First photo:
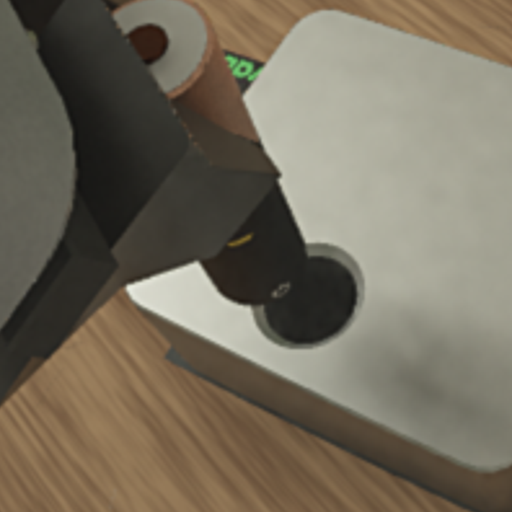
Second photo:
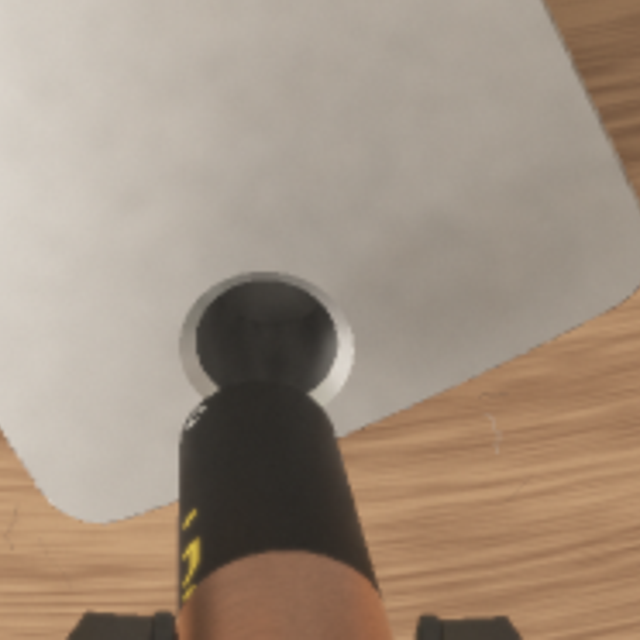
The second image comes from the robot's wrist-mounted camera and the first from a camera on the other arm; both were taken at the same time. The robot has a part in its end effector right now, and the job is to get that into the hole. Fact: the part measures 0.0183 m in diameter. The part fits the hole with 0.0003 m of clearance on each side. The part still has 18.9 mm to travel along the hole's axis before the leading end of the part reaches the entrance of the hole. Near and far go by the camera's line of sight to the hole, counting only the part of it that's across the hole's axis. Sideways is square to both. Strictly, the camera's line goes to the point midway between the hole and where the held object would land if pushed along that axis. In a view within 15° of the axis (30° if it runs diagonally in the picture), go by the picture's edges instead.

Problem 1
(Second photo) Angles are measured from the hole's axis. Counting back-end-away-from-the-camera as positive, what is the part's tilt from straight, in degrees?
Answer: -3 degrees
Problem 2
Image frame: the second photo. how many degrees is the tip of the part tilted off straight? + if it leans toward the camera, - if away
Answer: -3°
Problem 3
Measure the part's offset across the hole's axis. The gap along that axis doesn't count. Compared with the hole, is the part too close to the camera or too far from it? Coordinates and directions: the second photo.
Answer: Too far
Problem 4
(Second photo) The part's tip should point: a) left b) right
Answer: b
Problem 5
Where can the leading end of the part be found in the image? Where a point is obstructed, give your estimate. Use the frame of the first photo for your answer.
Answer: (257, 259)
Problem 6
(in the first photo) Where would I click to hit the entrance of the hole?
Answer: (307, 294)
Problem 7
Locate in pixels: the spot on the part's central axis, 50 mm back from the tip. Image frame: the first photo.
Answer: (177, 108)
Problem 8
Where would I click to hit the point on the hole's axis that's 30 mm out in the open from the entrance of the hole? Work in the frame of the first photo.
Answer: (258, 216)
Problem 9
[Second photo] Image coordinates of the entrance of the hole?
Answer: (266, 350)
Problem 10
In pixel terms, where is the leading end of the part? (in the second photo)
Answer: (258, 447)
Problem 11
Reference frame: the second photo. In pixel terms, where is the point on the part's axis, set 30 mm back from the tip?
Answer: (276, 586)
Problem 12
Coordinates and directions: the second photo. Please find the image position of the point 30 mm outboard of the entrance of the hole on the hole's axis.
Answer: (257, 464)
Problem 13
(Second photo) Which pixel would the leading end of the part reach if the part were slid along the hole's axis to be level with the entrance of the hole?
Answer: (263, 377)
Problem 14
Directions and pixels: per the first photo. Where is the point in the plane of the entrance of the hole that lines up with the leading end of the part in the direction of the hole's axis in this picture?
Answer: (288, 306)
